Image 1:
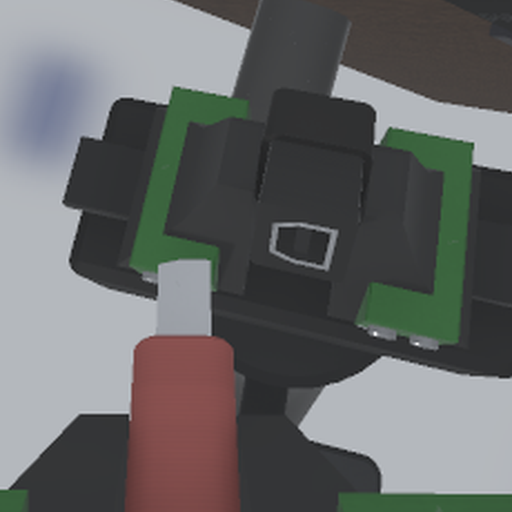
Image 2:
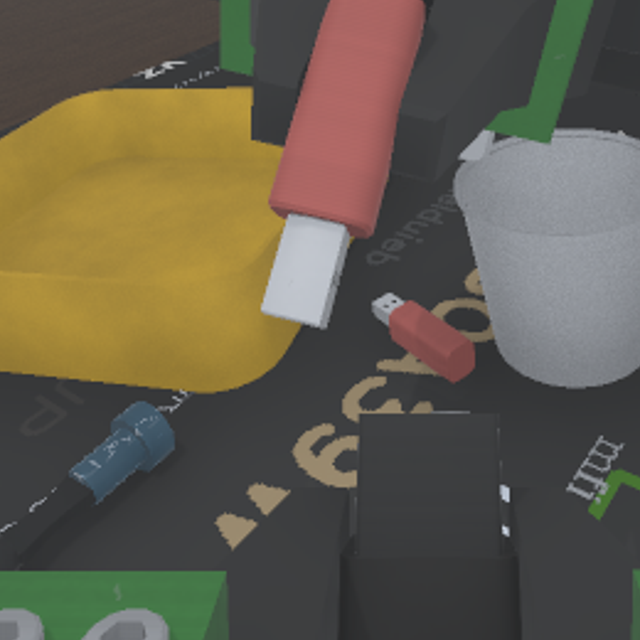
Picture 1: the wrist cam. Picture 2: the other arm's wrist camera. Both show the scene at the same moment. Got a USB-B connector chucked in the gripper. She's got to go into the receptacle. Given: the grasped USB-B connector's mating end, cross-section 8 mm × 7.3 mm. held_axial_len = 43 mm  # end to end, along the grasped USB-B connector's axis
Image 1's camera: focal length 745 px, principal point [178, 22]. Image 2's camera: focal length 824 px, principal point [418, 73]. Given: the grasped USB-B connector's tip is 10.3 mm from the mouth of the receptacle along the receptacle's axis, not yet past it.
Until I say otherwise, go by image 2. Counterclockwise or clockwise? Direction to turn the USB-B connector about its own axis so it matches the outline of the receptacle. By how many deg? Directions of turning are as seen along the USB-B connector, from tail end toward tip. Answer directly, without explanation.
Clockwise, 1°
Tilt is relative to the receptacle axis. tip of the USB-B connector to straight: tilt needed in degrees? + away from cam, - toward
-4°
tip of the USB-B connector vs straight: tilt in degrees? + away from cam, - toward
+4°
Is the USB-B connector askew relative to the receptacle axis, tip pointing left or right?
Left
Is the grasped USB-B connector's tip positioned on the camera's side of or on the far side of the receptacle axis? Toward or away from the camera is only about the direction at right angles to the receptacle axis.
Far side
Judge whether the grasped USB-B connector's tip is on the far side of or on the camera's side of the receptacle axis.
Far side
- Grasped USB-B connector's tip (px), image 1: [184, 273]
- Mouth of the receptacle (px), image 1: [301, 244]
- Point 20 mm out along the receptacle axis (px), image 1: [283, 368]
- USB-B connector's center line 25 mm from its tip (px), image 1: [182, 462]
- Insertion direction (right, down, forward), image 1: [0.25, -0.60, 0.76]
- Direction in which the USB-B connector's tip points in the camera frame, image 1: [0.01, -0.65, 0.76]
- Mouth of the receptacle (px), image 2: [428, 413]
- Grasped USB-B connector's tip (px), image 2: [293, 320]
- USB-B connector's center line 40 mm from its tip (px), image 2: [376, 21]
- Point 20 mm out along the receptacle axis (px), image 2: [427, 237]
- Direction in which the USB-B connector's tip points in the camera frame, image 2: [-0.23, 0.92, -0.33]
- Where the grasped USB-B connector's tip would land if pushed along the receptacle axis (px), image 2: [288, 413]
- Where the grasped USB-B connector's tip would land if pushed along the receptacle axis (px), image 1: [199, 217]
